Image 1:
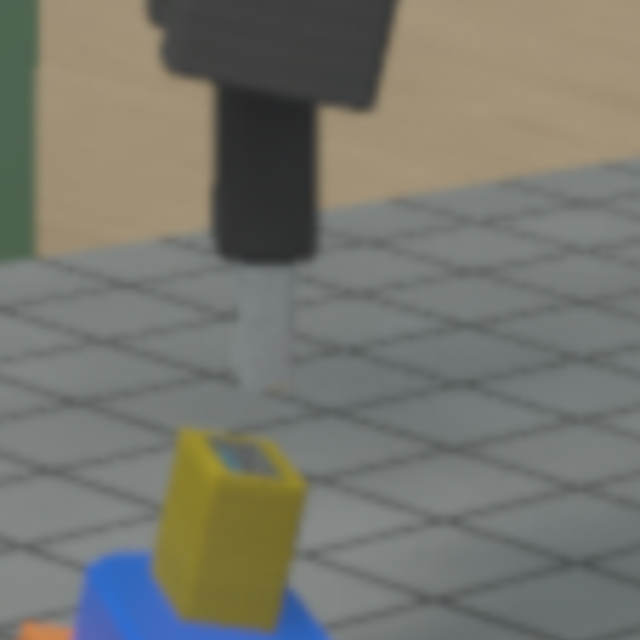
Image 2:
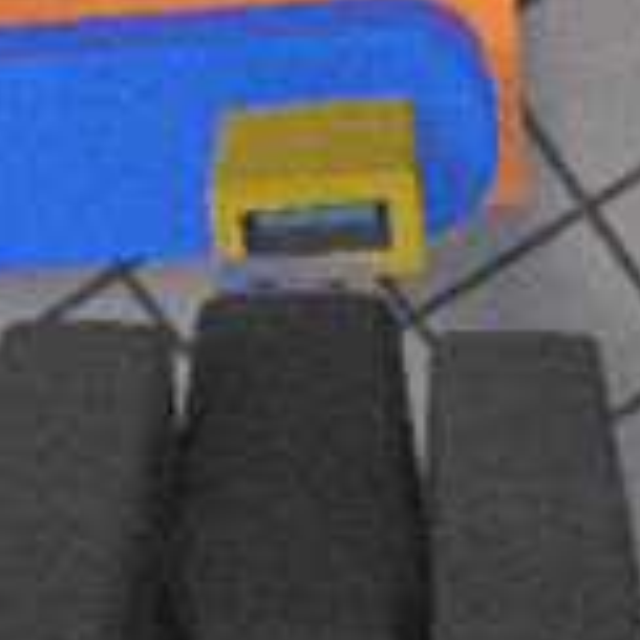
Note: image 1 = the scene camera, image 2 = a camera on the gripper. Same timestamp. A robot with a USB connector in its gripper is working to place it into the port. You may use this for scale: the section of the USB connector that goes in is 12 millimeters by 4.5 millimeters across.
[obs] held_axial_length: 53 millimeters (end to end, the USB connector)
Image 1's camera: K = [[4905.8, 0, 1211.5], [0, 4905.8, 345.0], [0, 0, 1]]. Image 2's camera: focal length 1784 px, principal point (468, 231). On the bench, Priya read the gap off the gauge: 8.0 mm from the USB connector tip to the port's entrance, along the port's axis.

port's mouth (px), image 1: (243, 457)
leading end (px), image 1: (262, 378)
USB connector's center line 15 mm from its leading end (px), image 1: (264, 219)
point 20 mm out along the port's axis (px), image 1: (288, 251)
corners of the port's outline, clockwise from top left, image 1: (205, 436), (255, 443), (282, 479), (231, 472)
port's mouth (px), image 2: (316, 231)
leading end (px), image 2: (298, 284)
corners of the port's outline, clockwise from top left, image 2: (236, 211), (389, 199), (395, 249), (245, 262)
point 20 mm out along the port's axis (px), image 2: (308, 376)
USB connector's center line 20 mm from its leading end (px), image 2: (297, 396)
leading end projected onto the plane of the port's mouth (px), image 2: (302, 230)
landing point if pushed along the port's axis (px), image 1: (244, 460)

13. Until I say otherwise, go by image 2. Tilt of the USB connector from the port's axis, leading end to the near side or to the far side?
far side

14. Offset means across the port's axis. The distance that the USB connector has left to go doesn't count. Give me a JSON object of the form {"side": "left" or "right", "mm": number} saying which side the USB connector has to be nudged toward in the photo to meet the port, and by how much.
{"side": "right", "mm": 1.2}

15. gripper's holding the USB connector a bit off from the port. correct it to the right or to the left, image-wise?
to the right

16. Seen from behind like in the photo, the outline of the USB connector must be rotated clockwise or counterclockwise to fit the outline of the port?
counterclockwise

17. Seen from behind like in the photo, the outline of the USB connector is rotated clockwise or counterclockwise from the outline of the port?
clockwise

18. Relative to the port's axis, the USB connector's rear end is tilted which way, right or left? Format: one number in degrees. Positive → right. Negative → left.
1.5
